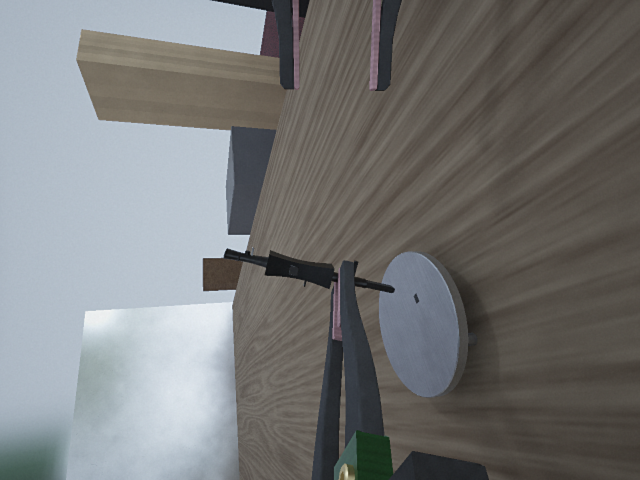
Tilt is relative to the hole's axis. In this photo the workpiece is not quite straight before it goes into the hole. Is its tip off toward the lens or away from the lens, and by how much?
Toward the lens, 8°
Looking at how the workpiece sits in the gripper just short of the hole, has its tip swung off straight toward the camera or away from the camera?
Its tip has swung 8° toward the camera.
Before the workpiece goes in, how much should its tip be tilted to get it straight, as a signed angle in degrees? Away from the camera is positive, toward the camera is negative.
+8°
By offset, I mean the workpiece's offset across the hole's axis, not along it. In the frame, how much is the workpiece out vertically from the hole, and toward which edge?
4.5 mm, toward the top edge
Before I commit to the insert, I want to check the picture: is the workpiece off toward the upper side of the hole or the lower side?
It's off toward the upper side in the picture.
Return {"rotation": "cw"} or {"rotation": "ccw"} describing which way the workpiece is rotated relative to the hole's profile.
{"rotation": "ccw"}
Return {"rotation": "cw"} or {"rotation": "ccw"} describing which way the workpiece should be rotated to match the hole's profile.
{"rotation": "cw"}
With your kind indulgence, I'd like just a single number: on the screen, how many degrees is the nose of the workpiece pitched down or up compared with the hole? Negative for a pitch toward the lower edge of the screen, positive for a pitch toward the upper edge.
-15°
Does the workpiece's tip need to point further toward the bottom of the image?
No
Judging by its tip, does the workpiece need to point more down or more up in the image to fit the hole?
up
